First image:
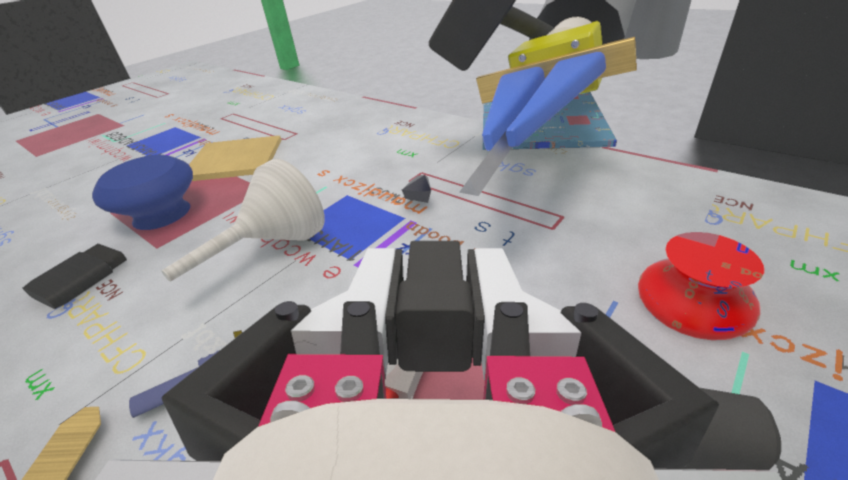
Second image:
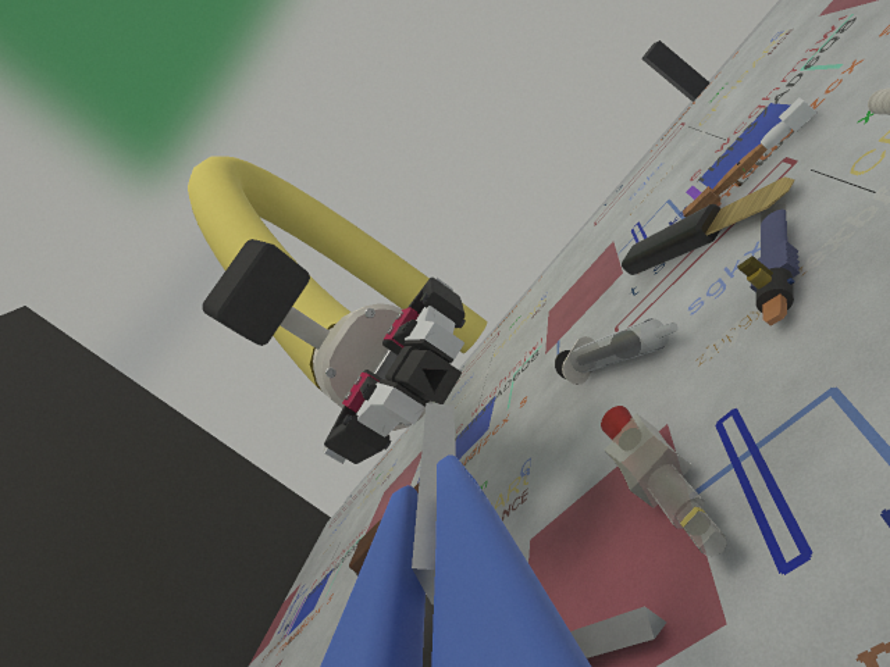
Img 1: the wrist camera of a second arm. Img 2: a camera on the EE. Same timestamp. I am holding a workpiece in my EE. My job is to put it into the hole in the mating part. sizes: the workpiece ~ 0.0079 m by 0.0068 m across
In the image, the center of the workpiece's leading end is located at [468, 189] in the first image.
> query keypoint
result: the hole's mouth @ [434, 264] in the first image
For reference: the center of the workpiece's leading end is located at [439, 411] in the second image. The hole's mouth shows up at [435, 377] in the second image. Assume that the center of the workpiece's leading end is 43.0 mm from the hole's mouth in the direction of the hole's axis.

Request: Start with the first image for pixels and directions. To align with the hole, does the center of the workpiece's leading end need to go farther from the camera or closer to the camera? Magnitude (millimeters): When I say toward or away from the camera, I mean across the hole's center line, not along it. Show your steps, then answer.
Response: The first image: leading end at [468, 189], hole at [434, 264]
The second image: leading end at [439, 411], hole at [435, 377]
Let g be the gap along the axis, d the offset away from the first image's camera, and s the offset to the right in the first image
s ≈ 13.2 mm
In the first image it looks 28.3 mm out along the axis: 0.55 g - 0.83 d + 0.08 s = 28.3
In the second image it looks 2.8 mm out along the axis: 0.29 g + 0.84 d - 0.45 s = 2.8
Solving: g = 42.9 mm, d = -4.4 mm
So: farther, 4.4 mm
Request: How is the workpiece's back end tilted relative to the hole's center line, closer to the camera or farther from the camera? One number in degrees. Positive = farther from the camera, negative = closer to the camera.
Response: -4
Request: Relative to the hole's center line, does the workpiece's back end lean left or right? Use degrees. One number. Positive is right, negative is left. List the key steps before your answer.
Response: Leading end at [468, 189]
50 mm back along its center line: [504, 140]
If it were straight, that would be at [461, 148]
The difference has a component of 42.7 px right
At about 2.15 px/mm, that's 42.7 / 2.15 = 19.9 mm
Its back end leans asin(19.9 / 50) = 23° that way, so its leading end points left
So: 23
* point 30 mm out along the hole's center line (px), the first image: [435, 218]
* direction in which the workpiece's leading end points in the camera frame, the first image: [-0.41, 0.54, -0.73]
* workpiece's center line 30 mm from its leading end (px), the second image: [438, 460]
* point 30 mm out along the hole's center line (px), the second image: [462, 382]
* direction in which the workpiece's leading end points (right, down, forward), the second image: [0.00, -0.25, 0.97]
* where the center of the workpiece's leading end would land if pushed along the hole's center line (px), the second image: [404, 398]
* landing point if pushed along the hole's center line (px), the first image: [479, 247]
